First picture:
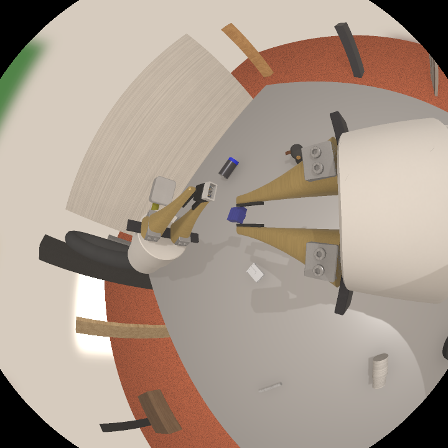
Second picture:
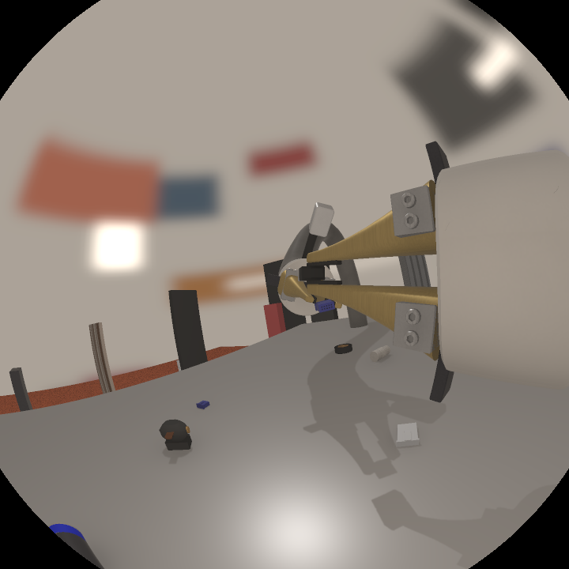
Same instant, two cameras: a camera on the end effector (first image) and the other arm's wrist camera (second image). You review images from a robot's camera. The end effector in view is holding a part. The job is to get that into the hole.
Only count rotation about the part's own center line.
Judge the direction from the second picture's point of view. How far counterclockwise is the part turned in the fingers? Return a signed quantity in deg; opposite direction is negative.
25

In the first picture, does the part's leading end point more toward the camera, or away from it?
Away
